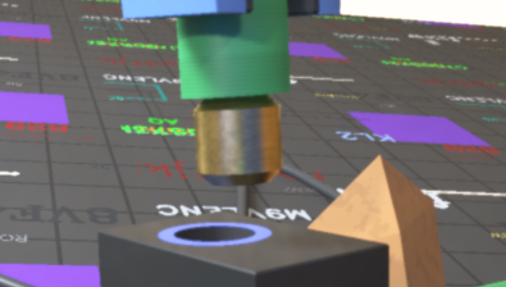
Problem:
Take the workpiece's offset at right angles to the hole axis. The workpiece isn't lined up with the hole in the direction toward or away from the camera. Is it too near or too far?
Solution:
Too near
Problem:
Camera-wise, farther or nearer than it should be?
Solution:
Nearer
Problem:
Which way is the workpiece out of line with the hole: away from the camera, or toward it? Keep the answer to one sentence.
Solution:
It is out of line toward the camera.
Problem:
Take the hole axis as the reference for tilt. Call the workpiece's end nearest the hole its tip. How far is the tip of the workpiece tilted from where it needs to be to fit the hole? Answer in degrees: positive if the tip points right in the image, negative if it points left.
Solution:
+1.8°
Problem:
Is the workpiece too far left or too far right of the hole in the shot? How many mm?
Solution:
Right, 4.5 mm
